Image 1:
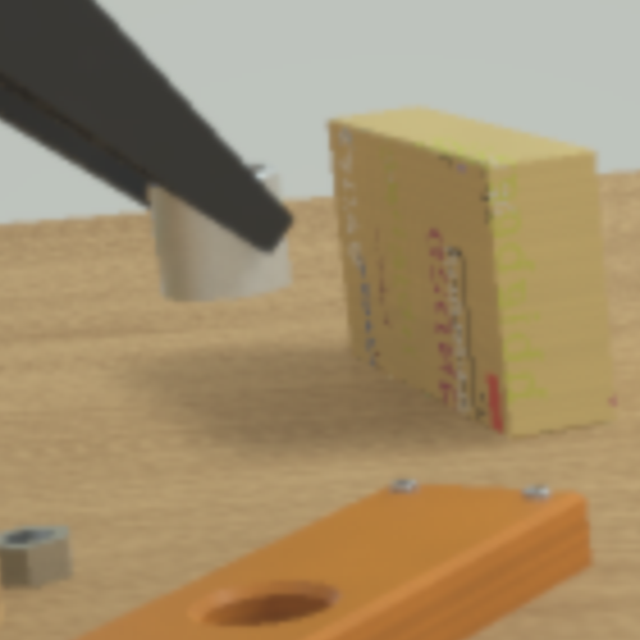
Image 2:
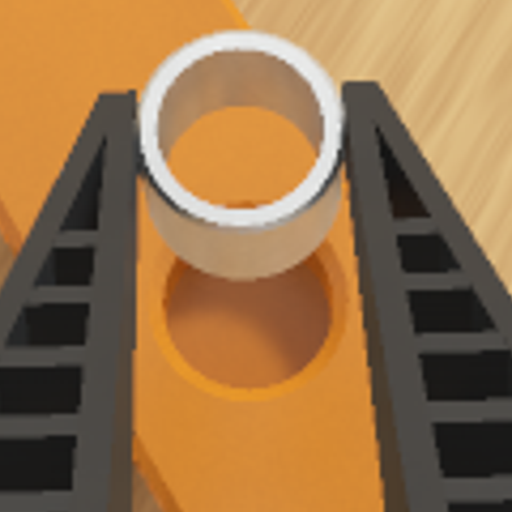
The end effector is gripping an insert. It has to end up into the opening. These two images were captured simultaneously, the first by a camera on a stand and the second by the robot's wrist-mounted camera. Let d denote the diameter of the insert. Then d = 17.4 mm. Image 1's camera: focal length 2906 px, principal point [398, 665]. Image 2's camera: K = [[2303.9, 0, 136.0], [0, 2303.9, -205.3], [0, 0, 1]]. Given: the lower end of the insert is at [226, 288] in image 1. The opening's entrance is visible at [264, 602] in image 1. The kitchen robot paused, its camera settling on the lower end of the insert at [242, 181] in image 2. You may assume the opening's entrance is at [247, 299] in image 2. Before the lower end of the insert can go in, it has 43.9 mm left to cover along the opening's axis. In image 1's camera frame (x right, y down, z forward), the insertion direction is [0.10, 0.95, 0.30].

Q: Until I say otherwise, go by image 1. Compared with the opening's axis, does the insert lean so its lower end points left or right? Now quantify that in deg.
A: 0.0°
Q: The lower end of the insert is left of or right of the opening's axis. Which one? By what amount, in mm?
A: left, 0.1 mm
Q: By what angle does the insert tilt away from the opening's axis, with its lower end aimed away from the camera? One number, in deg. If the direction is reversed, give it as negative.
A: 0.0
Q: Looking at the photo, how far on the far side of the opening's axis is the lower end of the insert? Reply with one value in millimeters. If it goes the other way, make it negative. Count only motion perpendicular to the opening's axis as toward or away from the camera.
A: -0.1
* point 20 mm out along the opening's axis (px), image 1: [248, 462]
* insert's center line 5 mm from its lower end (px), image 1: [222, 250]
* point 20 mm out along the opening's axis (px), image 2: [245, 250]
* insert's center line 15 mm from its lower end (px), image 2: [240, 128]
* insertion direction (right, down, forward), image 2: [0.05, 0.44, 0.90]
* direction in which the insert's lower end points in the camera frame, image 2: [0.05, 0.44, 0.90]
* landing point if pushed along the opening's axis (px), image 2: [248, 301]
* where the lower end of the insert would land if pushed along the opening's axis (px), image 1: [263, 603]
